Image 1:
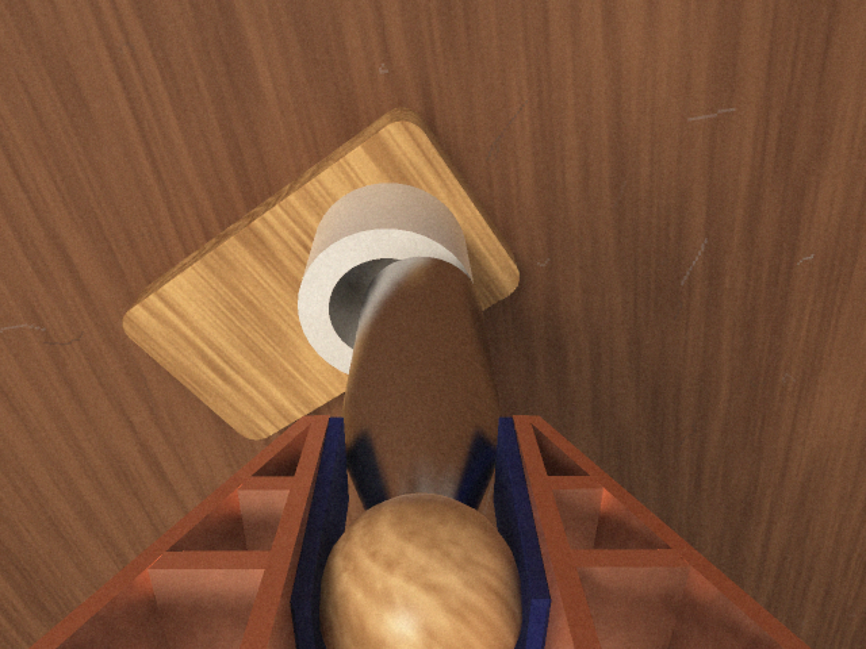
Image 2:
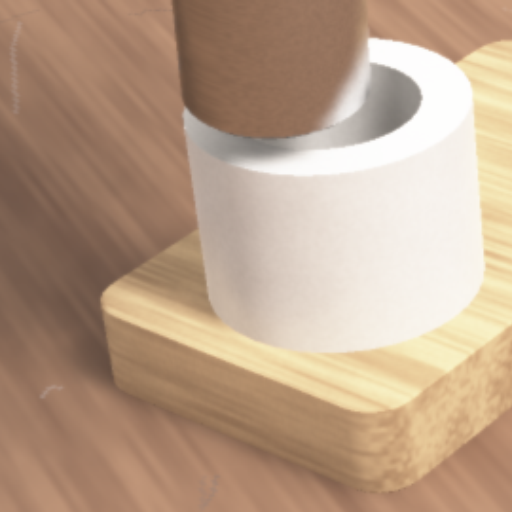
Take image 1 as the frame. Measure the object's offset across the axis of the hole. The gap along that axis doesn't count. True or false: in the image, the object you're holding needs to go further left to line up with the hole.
True
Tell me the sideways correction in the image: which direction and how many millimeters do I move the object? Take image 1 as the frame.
Left, 7 mm
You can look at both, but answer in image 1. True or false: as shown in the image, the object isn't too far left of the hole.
True
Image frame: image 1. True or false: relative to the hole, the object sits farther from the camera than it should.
False
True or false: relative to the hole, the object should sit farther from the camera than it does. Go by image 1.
True
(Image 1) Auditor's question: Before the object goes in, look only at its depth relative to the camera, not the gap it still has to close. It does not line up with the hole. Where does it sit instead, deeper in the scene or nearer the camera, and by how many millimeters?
Nearer the camera, 3 mm
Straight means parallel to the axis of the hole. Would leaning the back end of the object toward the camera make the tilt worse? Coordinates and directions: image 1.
Yes
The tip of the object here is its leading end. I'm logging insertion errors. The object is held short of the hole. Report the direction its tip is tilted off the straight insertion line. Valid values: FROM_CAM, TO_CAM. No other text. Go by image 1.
FROM_CAM
